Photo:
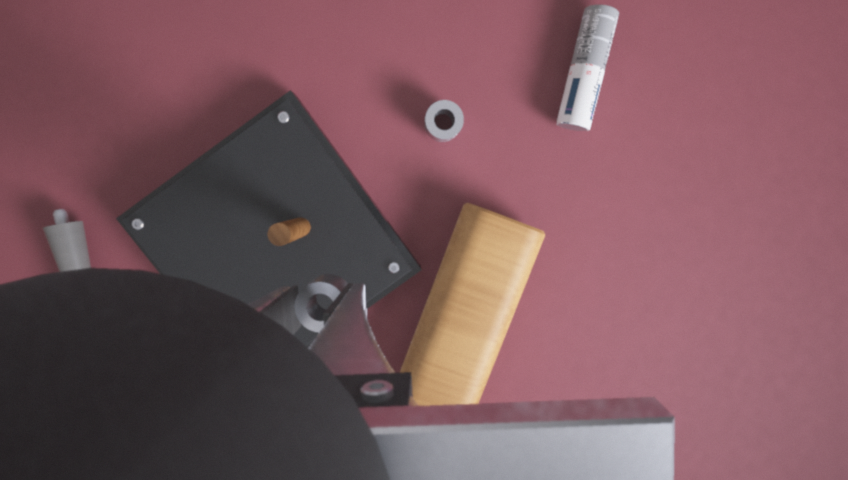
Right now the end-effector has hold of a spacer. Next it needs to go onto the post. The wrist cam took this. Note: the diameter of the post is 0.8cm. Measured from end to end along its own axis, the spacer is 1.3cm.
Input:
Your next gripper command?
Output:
Swing the spacer's rear end 3° right, pivoting on its leading end. Move the spacer 18 mm left and 21 mm up in the image. Then push it straight on.
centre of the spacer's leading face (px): x=329, y=297
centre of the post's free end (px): x=279, y=234
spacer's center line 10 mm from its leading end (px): x=322, y=304
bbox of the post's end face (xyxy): [267, 223, 290, 246]
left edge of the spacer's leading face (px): x=305, y=297
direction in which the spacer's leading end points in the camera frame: [0.02, -0.12, 0.99]
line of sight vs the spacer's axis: 18°
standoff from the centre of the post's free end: 7 mm
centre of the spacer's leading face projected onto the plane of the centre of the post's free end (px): x=332, y=292
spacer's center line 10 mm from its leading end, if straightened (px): x=324, y=303
